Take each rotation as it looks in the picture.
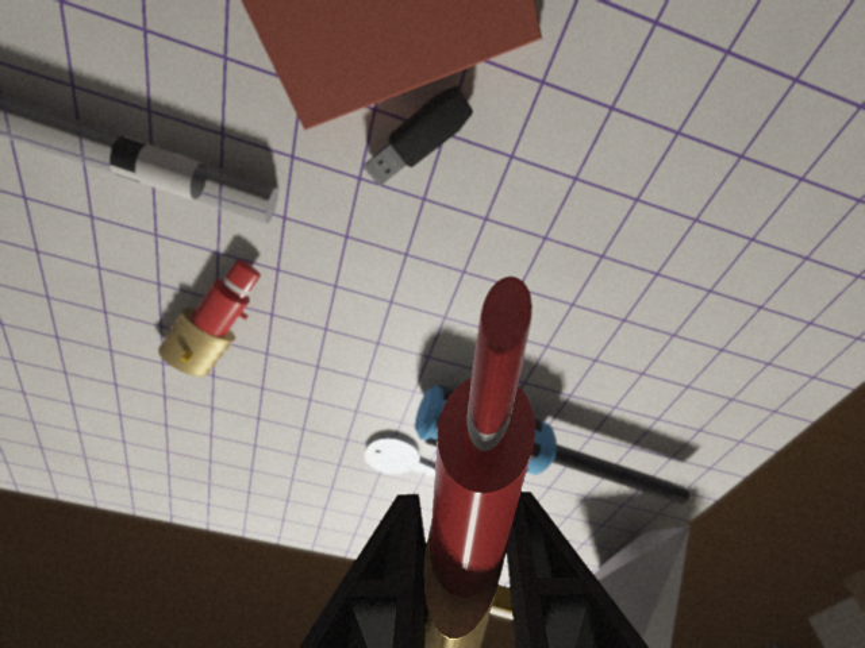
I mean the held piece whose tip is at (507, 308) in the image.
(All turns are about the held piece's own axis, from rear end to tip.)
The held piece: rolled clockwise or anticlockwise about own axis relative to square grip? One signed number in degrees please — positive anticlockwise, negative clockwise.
-12.6

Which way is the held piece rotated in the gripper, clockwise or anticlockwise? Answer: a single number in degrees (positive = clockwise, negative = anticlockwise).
+12.6

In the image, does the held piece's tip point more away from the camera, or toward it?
Toward
